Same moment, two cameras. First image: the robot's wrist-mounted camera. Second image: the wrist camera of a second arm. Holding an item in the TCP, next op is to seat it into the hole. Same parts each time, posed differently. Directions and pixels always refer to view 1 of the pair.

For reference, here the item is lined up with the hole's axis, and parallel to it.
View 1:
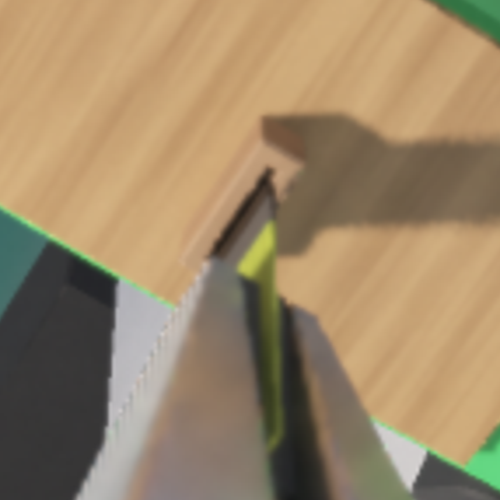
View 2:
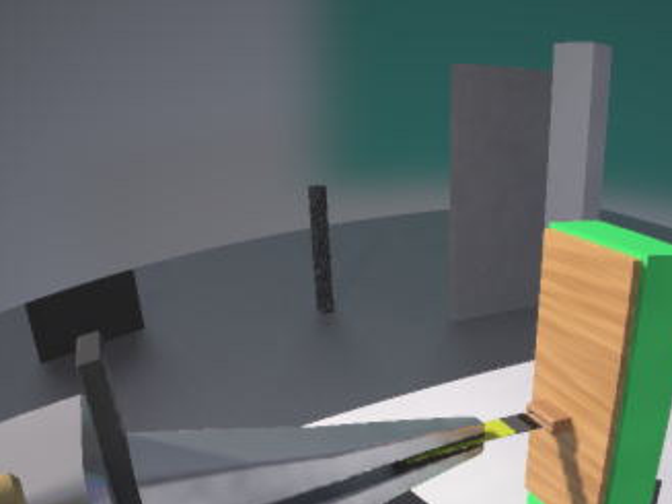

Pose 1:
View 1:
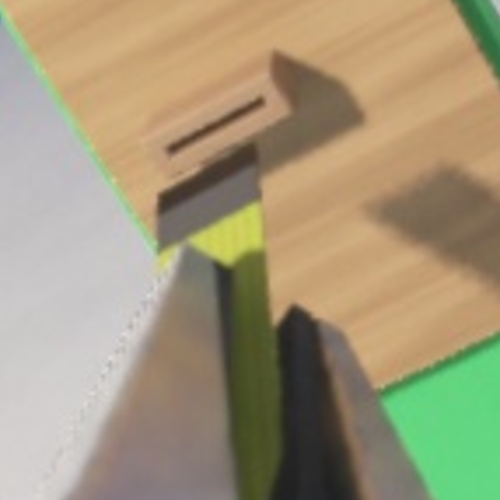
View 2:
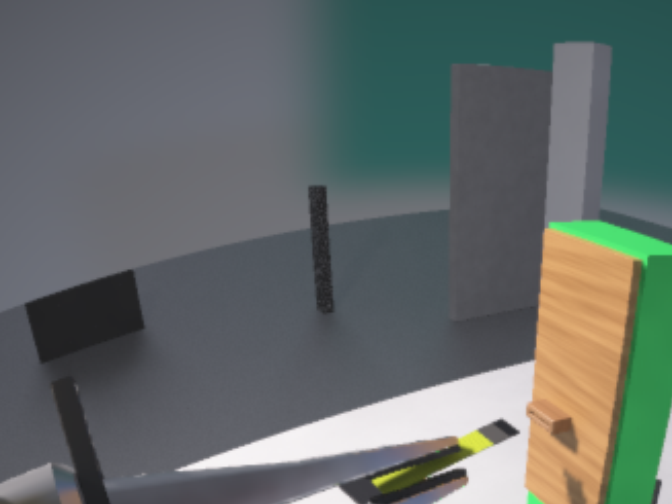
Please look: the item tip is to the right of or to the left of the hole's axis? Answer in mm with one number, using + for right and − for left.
0
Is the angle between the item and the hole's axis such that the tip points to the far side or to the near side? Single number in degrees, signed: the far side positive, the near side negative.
-8
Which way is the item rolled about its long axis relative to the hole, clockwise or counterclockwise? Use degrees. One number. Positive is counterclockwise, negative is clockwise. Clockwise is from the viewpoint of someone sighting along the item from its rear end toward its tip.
1
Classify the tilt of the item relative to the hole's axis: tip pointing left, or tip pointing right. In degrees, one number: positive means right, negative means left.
-9
